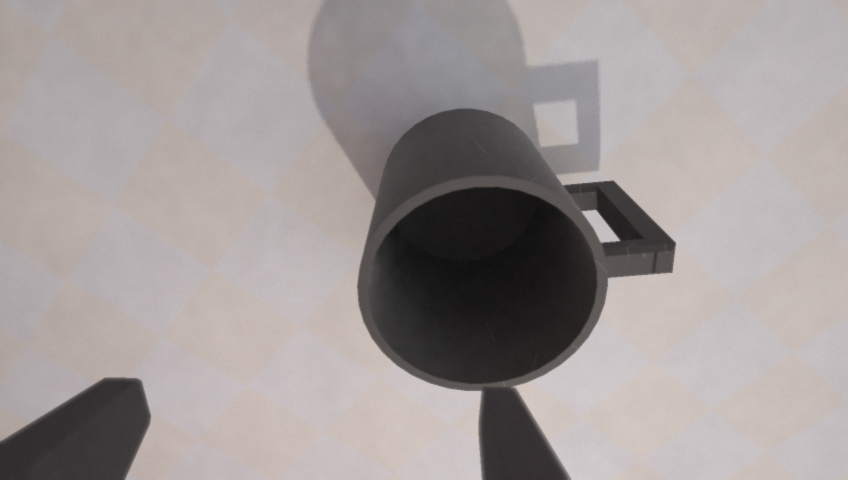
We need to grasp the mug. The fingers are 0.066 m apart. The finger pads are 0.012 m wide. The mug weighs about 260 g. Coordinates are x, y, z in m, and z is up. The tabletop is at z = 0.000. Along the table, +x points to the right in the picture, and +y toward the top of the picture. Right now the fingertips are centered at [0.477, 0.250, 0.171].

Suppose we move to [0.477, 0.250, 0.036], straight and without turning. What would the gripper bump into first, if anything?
The mug
